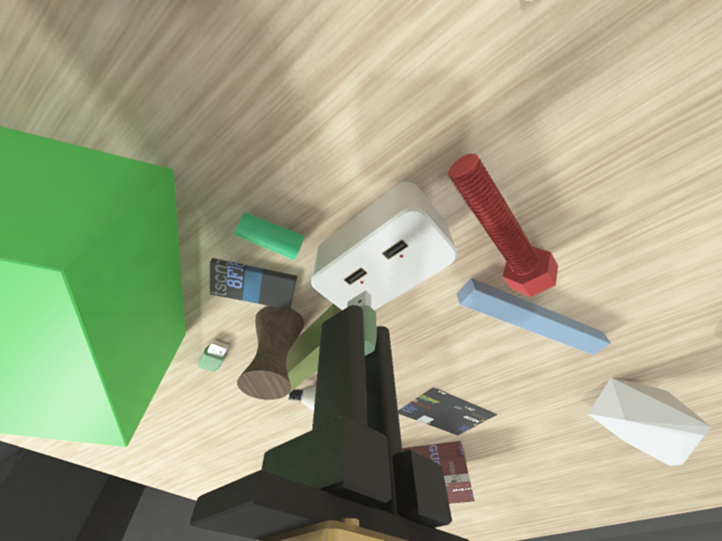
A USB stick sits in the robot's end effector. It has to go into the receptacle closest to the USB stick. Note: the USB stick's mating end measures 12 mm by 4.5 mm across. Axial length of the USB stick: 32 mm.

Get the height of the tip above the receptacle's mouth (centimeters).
1.78 cm

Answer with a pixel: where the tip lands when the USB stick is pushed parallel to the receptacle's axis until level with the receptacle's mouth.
(359, 274)

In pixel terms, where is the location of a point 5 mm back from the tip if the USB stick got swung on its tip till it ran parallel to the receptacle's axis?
(359, 305)

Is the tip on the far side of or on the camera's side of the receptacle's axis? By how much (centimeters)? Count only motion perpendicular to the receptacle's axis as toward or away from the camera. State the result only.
Camera's side, 0.11 cm

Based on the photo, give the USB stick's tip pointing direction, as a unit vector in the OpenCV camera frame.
[0.02, -0.62, 0.79]

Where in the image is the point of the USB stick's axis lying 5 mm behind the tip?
(359, 305)

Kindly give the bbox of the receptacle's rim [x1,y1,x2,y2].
[343, 267, 367, 284]

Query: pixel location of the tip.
(359, 298)

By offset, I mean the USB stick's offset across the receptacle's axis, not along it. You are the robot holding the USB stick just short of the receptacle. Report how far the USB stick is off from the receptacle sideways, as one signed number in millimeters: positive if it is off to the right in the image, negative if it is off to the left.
+2.1 mm

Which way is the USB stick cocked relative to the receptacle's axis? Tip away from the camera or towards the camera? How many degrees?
Away, 1°

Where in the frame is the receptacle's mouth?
(355, 276)

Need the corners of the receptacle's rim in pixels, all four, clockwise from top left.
(343, 279), (361, 267), (367, 273), (349, 284)
